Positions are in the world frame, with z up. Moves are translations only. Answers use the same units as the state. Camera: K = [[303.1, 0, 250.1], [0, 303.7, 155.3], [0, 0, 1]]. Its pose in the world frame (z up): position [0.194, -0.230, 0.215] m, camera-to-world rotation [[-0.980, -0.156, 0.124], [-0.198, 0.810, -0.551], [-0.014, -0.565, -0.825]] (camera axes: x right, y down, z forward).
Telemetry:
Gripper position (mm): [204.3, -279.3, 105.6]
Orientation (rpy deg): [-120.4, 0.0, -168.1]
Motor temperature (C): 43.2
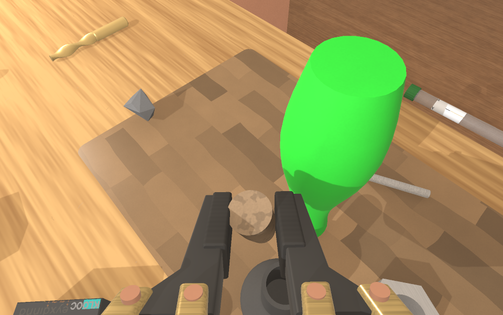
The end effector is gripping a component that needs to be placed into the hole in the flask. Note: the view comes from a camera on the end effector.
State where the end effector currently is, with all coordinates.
[204.3, -279.3, 105.6]
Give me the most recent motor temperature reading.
43.2 C
